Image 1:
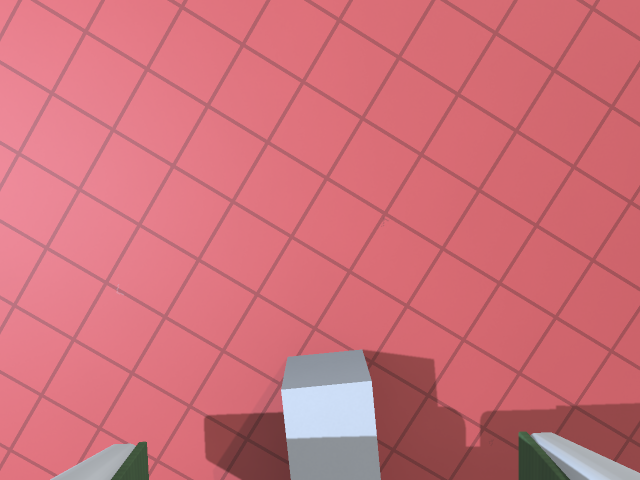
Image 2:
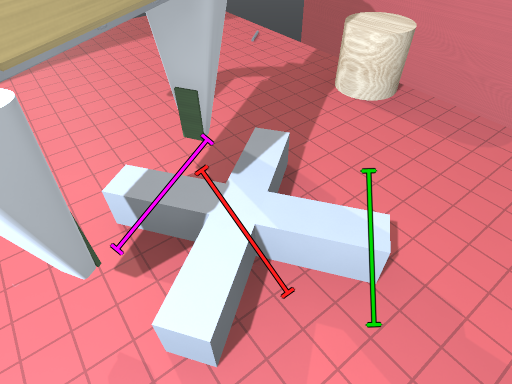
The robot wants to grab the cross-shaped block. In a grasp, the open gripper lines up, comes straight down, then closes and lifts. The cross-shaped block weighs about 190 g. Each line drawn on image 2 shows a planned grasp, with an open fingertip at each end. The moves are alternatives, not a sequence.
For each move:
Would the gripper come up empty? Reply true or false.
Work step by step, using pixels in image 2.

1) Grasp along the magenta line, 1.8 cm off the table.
Open fingertips: (116, 249) and (207, 139)
Way in: clear.
The fingers overlap it by 1.1 cm from their tips.
Width at the pads: 2.6 cm
Once gripped, the pads press on it head-on.
Weight: about 190 g
Center of mass: (240, 219), 5.3 cm horizontally from the middle of where it's gripped
The pads can hold that.
Answer: false

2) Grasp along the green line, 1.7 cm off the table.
Open fingertips: (373, 324) and (368, 170)
Way in: clear.
The fingers overlap it by 1.2 cm from their tips.
Width at the pads: 2.5 cm
Once gripped, the pads press on it head-on.
Weight: about 190 g
Center of mass: (240, 219), 7.6 cm horizontally from the middle of where it's gripped
The pads can hold that.
Answer: false
